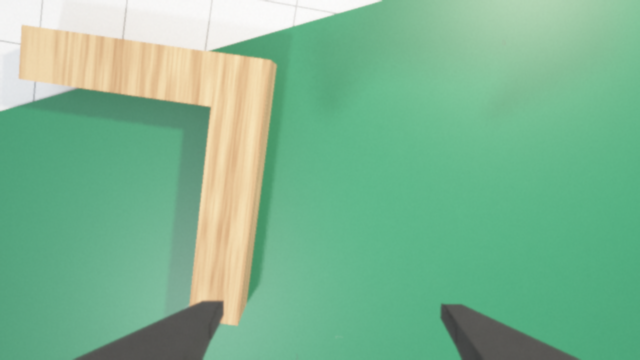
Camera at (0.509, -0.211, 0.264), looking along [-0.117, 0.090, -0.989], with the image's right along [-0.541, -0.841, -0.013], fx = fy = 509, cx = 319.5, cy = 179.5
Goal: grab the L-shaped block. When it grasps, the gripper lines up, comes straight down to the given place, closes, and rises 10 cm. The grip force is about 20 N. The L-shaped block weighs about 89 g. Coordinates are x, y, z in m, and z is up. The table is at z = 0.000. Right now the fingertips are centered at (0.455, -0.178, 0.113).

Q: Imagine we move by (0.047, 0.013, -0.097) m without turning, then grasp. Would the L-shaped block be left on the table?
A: No

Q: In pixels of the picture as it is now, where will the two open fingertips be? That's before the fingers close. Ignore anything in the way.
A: (187, 166) and (324, 168)

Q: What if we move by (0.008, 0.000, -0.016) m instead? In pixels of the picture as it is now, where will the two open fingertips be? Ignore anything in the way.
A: (220, 271) and (418, 274)

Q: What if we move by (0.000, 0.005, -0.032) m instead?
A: (229, 281) and (408, 283)
